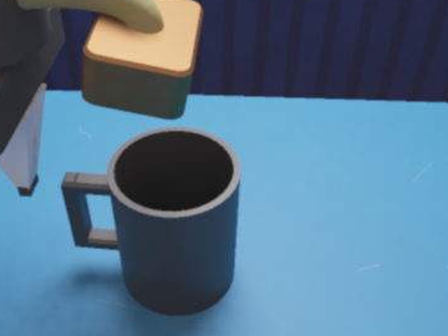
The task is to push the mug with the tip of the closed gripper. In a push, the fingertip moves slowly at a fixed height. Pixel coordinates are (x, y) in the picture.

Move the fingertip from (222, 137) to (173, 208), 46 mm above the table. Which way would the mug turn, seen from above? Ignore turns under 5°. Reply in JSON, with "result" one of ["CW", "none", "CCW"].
{"result": "none"}
